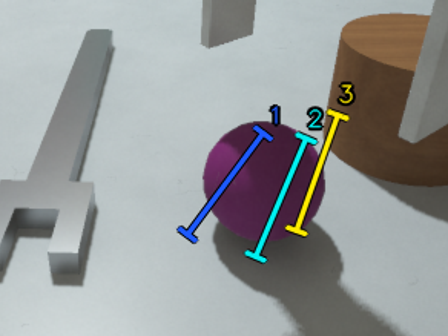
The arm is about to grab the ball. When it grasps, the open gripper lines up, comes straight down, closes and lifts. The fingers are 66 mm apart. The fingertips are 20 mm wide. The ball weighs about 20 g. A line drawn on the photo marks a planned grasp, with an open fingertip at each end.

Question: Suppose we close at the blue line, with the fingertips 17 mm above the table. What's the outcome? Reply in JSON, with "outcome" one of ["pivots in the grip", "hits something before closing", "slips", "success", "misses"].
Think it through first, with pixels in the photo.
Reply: Open fingertips: (187, 234) and (263, 133)
Way in: clear.
The fingers overlap it by 23 mm from their tips.
Width at the pads: 39 mm
Once gripped, the pads press on it head-on.
Weight: about 20 g
Center of mass: (262, 180), 11 mm horizontally from the middle of where it's gripped
The pads can hold that.
Answer: {"outcome": "success"}
